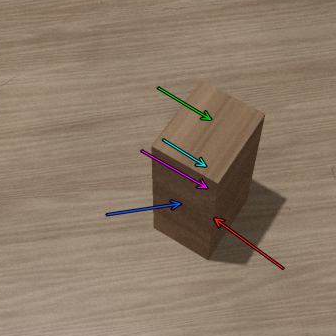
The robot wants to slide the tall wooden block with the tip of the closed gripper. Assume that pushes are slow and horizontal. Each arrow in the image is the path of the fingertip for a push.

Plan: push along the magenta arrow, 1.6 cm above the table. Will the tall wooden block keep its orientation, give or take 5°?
No
